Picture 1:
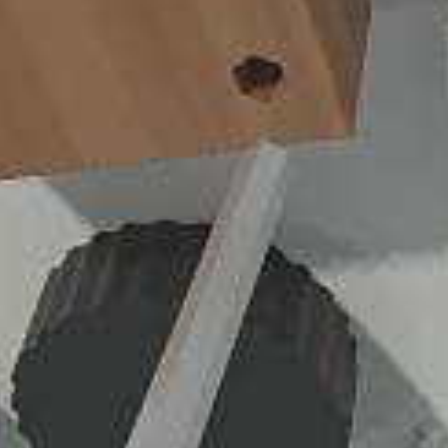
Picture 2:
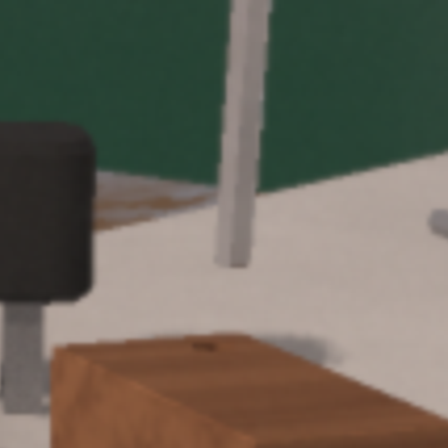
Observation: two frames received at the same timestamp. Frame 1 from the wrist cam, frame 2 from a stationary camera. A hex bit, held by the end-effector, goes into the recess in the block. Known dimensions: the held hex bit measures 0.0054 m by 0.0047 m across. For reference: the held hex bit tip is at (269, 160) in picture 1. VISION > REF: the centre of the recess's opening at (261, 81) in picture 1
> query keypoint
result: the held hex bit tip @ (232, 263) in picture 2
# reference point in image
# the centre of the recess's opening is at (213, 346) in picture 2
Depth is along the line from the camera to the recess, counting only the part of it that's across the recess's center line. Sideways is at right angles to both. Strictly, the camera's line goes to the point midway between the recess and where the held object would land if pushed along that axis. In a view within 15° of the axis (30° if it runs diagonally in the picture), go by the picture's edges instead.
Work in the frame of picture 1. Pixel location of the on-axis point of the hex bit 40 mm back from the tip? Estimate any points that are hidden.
(173, 417)

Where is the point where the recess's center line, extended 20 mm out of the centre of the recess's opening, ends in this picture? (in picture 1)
(237, 184)

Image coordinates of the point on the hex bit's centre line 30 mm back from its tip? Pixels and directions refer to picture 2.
(247, 47)

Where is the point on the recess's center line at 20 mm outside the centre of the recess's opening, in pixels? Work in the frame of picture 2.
(217, 200)

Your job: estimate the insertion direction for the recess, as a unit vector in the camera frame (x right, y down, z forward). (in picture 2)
[-0.01, 0.99, 0.14]

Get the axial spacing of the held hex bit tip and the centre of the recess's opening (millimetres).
11.0 mm

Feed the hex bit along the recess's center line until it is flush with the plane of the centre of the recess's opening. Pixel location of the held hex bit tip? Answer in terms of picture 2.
(230, 343)

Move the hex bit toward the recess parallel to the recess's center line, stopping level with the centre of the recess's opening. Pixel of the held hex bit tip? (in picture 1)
(281, 105)

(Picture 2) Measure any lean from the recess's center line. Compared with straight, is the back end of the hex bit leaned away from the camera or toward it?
Toward the camera

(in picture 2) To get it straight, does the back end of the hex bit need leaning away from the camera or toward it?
Away from the camera

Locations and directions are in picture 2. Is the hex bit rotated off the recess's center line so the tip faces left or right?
left

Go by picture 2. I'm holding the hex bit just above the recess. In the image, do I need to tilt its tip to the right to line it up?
Yes

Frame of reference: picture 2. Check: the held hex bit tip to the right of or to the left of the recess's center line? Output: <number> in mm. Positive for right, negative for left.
2.3

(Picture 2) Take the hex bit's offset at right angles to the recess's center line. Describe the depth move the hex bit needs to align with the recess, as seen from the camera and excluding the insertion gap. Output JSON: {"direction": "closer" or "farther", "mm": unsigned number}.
{"direction": "closer", "mm": 2.5}

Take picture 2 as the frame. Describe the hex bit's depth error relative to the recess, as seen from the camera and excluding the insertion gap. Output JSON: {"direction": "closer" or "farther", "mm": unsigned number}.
{"direction": "farther", "mm": 2.5}

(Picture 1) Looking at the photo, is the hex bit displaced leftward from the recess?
No

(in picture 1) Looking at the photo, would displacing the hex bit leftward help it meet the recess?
Yes
